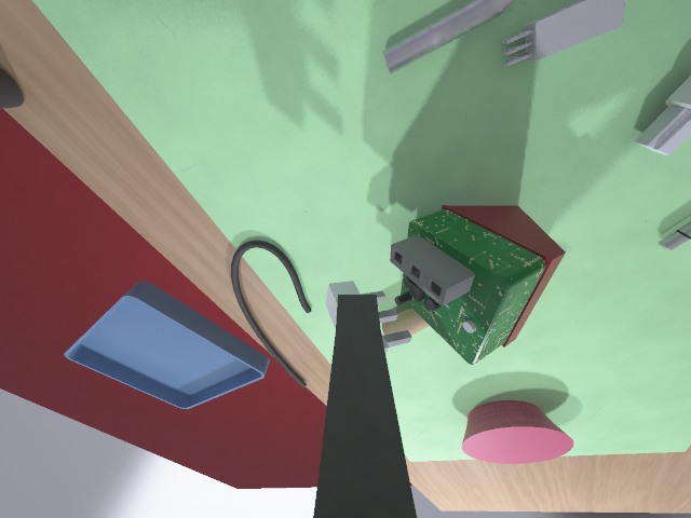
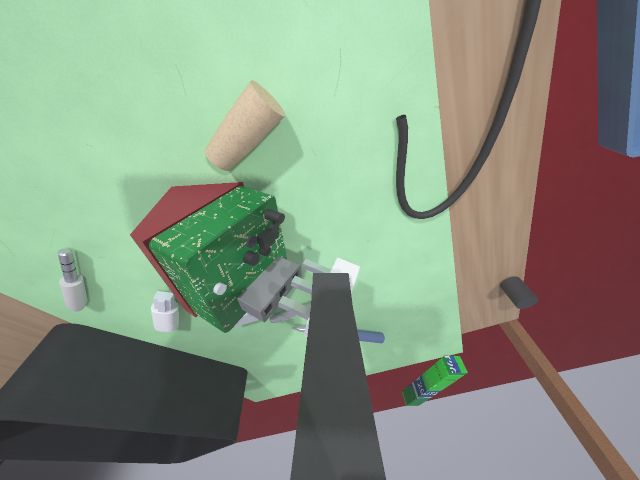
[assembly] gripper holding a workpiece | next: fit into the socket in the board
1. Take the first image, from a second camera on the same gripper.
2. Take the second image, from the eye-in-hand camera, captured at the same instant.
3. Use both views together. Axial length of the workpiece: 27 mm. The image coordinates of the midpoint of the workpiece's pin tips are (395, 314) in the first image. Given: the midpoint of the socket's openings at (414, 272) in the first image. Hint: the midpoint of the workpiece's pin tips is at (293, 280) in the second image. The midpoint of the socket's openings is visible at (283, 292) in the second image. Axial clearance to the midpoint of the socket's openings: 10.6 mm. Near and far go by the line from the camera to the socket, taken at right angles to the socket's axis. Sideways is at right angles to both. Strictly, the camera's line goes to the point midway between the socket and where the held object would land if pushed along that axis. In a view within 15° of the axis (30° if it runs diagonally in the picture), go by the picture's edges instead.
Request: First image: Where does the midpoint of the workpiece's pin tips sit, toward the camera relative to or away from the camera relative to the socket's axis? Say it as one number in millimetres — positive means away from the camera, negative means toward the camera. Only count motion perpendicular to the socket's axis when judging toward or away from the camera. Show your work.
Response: The first image: leading end at (395, 314), socket at (414, 272)
The second image: leading end at (293, 280), socket at (283, 292)
Let g be the gap along the axis, d the offset away from the first image's camera, and s the offset downward in the first image
s ≈ 12.6 mm
In the first image it looks 16.2 mm out along the axis: 0.83 g + 0.55 d - 0.04 s = 16.2
In the second image it looks -6.5 mm across the axis (down is positive): -0.88 d + 0.47 s = -6.5
Solving: g = 10.8 mm, d = 14.1 mm
So: 14.1

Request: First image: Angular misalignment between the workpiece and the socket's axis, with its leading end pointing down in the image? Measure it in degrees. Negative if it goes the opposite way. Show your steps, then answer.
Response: Leading end at (395, 314)
10 mm back along its center line: (375, 318)
If it were straight, that would be at (376, 323)
The difference has a component of 5.7 px up in the image
At about 2.36 px/mm, that's 5.7 / 2.36 = 2.4 mm
Its rear end leans asin(2.4 / 10) = 14° that way, so its leading end points down in the image
So: 14

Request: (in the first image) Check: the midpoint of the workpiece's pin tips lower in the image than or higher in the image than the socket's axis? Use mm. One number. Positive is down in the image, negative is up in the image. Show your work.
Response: Leading end at (395, 314), socket at (414, 272)
Gap along the axis ≈ 10.6 mm
Pushed straight in, it lands at (413, 305)
Its miss has a component of 28.7 px down in the image
Scale that way ≈ 2.27 px/mm
Offset = 28.7 / 2.27 = 12.6 mm
So: 12.6

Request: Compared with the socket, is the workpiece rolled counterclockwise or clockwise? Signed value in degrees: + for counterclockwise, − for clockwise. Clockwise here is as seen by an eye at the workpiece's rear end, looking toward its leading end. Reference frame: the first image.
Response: -3

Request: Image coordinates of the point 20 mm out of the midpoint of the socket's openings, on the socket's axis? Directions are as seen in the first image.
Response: (376, 289)

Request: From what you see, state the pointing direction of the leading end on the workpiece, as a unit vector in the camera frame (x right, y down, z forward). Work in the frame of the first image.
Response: [0.92, -0.06, 0.39]

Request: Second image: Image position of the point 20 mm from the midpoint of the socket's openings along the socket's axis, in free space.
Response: (314, 307)

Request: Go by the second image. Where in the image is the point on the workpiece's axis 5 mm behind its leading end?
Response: (302, 284)

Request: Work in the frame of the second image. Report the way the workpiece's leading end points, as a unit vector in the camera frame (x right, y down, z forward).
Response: [-0.92, -0.36, 0.16]

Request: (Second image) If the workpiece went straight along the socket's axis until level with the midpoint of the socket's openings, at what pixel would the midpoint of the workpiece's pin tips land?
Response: (275, 272)
